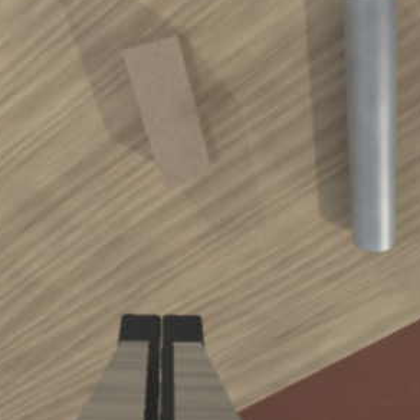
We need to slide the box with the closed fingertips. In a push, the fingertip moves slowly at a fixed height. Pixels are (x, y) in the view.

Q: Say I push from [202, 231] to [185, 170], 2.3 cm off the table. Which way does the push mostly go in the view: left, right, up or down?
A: up

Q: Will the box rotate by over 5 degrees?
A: No.
